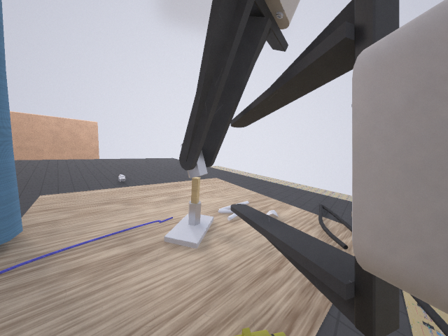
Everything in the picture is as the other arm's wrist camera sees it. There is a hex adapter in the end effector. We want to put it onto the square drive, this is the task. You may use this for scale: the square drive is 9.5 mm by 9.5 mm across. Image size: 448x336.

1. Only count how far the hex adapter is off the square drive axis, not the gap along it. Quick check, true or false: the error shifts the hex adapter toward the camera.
True
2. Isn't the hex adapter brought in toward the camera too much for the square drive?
Yes
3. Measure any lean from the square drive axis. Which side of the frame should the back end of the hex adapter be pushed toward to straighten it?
Right
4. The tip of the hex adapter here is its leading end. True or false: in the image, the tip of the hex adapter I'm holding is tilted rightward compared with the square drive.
True
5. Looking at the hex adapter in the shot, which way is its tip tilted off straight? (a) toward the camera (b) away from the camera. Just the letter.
a
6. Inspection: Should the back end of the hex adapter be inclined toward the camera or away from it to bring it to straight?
The back end should be inclined 8° toward the camera.
